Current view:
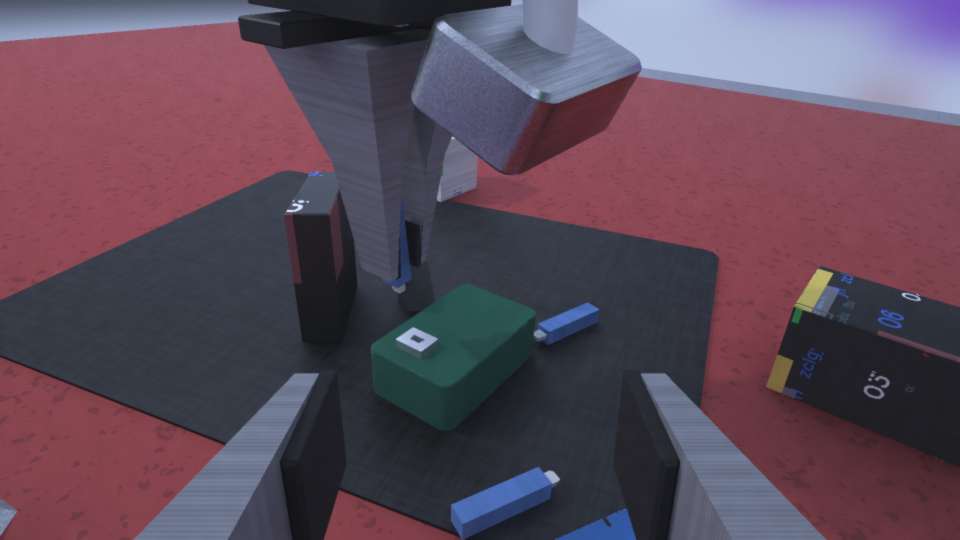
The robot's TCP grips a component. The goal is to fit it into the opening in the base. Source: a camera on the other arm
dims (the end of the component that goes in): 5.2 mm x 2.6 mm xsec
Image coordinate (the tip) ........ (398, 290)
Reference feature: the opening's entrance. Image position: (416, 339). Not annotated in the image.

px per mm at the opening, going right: 2.5
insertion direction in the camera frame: [-0.03, 0.87, 0.49]
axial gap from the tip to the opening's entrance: 19 mm
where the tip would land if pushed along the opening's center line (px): (400, 330)
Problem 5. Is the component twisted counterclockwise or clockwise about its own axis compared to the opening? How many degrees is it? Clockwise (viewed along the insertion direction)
Can't tell exactly from this view: somewhere between 20 degrees clockwise and 11 degrees counterclockwise. I'd look again from closer, or from another side.
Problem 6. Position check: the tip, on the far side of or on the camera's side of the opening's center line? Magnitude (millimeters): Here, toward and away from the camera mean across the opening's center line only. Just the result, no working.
far side, 7 mm
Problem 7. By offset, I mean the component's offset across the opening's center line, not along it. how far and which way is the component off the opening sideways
6 mm left
